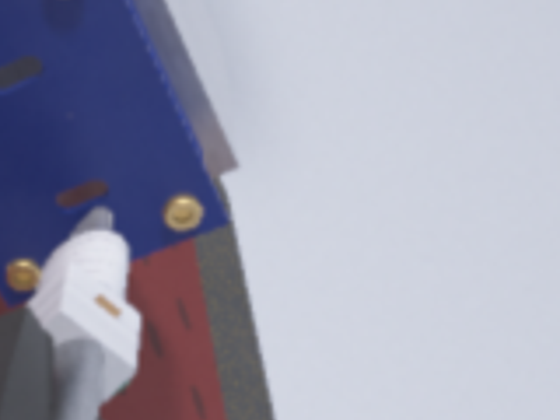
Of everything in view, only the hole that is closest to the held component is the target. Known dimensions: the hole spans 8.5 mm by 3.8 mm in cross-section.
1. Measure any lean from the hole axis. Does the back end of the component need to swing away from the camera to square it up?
Yes
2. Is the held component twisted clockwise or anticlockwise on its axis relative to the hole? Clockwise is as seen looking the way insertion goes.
anticlockwise
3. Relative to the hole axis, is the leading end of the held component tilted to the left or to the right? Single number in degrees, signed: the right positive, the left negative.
4
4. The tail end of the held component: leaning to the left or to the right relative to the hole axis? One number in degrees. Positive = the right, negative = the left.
-4
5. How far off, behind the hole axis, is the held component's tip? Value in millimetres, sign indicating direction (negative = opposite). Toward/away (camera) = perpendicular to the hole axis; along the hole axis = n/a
3.1
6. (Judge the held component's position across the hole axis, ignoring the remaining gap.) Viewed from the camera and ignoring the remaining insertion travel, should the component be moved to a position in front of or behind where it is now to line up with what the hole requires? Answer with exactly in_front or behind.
in_front
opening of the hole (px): (81, 196)
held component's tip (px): (92, 220)
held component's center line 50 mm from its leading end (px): (59, 403)
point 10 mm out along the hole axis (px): (80, 234)
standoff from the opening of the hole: 1.6 mm
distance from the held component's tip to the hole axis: 3.5 mm
